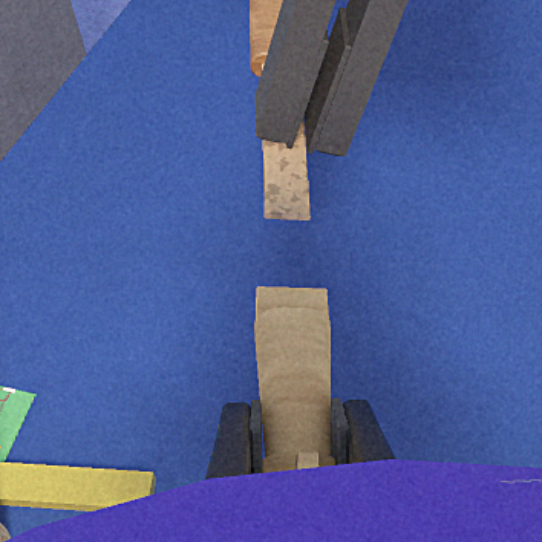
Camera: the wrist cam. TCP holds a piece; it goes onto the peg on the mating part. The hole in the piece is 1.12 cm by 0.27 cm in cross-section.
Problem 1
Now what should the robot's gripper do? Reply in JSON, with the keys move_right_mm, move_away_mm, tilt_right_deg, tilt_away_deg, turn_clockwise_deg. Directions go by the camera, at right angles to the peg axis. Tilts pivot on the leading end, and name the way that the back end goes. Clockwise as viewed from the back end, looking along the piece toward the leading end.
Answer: {"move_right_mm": 0.0, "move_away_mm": -0.1, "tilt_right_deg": 0, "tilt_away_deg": 0, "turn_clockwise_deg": 0}

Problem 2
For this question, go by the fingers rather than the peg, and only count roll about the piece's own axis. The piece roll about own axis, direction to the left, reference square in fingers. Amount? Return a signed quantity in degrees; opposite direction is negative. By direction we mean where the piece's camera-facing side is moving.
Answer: -4.5

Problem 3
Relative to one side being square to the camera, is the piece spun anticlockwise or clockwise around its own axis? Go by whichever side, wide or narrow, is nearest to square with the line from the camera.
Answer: Clockwise
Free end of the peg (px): (287, 216)
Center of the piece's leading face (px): (290, 296)
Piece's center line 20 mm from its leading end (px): (294, 372)
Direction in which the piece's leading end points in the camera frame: [-0.04, -0.78, 0.62]
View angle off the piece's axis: 47.2 degrees
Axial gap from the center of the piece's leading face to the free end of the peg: 24.3 mm
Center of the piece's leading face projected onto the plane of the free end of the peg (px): (287, 216)
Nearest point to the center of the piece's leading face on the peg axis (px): (290, 296)
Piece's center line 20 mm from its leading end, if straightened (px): (294, 372)
